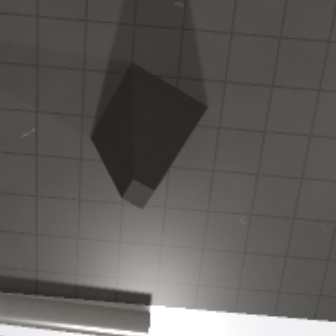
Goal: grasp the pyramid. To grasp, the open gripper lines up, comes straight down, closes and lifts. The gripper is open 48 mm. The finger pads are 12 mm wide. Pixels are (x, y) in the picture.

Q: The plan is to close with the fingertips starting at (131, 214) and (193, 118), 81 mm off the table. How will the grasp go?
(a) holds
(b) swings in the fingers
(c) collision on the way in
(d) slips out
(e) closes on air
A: a
